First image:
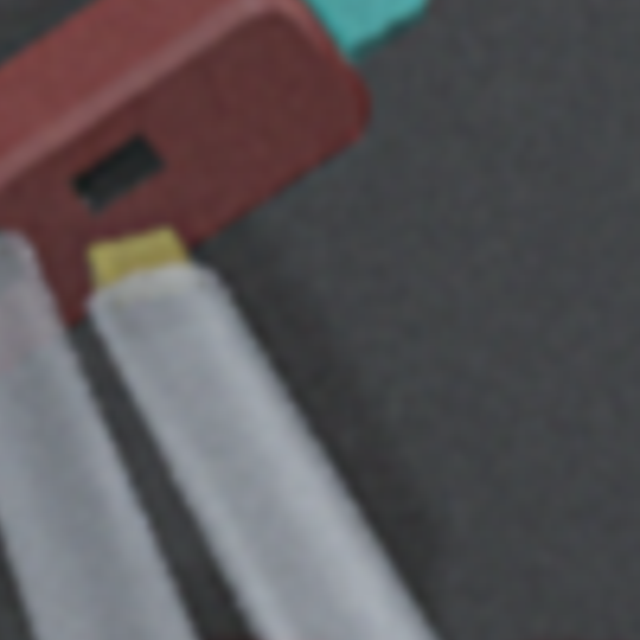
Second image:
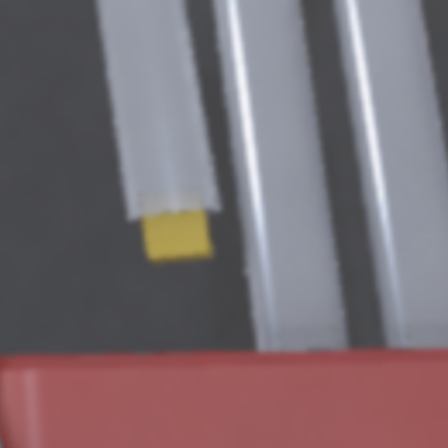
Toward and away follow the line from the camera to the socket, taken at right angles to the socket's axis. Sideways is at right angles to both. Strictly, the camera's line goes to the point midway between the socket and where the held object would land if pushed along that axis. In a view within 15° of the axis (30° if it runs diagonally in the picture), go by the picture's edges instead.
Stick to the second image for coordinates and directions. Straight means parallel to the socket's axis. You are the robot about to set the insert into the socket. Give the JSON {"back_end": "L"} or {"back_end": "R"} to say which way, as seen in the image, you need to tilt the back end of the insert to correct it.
{"back_end": "R"}
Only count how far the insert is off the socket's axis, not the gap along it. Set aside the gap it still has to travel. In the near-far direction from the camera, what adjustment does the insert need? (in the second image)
Move it nearer the camera.
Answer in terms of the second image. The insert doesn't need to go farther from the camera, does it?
No, it doesn't.
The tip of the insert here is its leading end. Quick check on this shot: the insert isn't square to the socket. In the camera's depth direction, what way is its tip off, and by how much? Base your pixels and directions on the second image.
Toward the camera, 7°
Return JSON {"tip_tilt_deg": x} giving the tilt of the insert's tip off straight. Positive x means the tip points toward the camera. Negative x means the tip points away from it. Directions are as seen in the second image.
{"tip_tilt_deg": 7}
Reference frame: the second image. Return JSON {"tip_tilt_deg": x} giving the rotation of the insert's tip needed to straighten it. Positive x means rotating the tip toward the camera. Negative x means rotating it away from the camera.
{"tip_tilt_deg": -7}
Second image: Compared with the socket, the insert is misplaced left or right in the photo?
Right
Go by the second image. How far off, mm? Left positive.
-2 mm
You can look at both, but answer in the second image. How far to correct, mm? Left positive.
2 mm
